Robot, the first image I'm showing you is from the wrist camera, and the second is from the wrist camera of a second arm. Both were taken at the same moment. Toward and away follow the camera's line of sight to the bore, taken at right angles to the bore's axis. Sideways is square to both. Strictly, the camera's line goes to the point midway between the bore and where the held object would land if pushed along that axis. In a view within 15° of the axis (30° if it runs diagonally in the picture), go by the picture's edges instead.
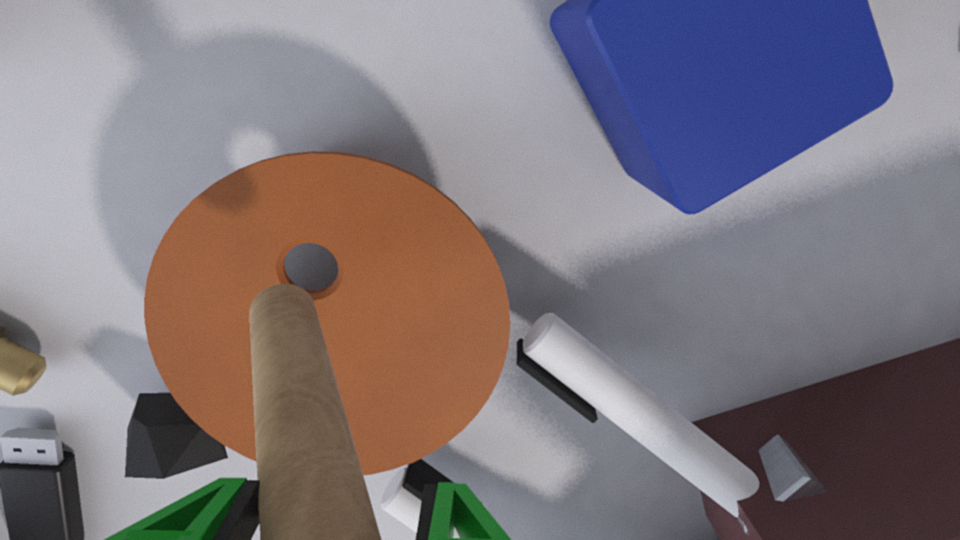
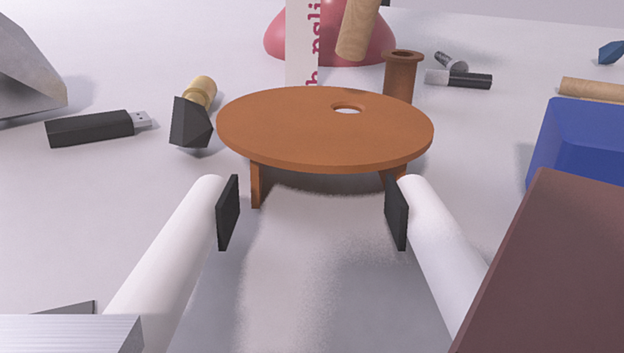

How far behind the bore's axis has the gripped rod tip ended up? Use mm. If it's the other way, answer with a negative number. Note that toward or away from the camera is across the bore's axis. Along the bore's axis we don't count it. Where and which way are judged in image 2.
0.6

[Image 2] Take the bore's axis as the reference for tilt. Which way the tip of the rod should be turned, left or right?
It should be turned to the right.

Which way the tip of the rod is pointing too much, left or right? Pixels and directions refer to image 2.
It points too much to the left.

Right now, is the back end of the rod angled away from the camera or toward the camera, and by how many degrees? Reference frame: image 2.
Toward the camera, 12 degrees

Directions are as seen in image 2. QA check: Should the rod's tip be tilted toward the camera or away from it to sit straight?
The tip should be tilted 12° toward the camera.
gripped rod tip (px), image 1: [283, 312]
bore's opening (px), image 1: [309, 270]
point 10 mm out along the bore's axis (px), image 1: [300, 287]
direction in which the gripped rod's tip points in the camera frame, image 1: [-0.35, -0.35, 0.87]
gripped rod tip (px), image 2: [349, 53]
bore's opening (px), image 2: [348, 107]
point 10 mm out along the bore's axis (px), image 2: [349, 83]
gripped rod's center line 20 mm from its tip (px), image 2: [363, 3]
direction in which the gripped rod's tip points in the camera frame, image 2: [-0.19, 0.73, 0.65]
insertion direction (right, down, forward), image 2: [-0.04, 0.88, 0.47]
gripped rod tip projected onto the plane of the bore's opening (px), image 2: [345, 106]
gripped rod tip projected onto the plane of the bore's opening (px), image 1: [305, 271]

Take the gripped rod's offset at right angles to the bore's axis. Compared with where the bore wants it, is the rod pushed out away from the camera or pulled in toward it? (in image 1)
Pushed out

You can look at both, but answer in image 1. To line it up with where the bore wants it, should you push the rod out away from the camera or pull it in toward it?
Pull in

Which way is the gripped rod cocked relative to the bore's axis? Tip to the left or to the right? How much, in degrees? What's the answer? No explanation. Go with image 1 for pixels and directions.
left, 14 degrees

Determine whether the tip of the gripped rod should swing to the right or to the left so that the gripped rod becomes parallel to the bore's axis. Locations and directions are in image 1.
right
